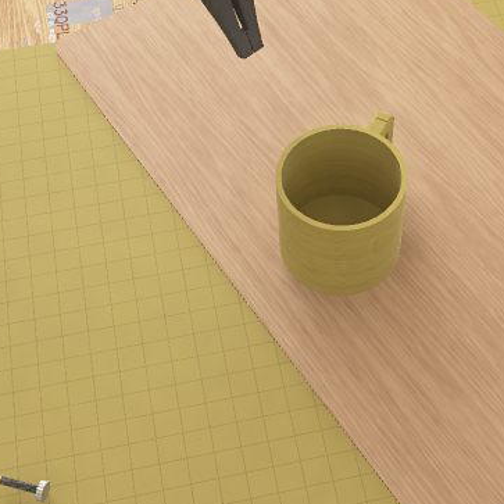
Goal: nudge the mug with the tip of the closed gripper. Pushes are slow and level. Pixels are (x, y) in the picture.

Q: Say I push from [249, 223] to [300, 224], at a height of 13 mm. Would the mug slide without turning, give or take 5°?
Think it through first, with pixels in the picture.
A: In the picture, it goes mostly right.
The center of mass is at [344, 210]. Projected to the push's height, it's at [343, 226].
The push's line passes through the center of mass.
Pushing right, through the center of mass, slides it with almost no turn.
Answer: Yes
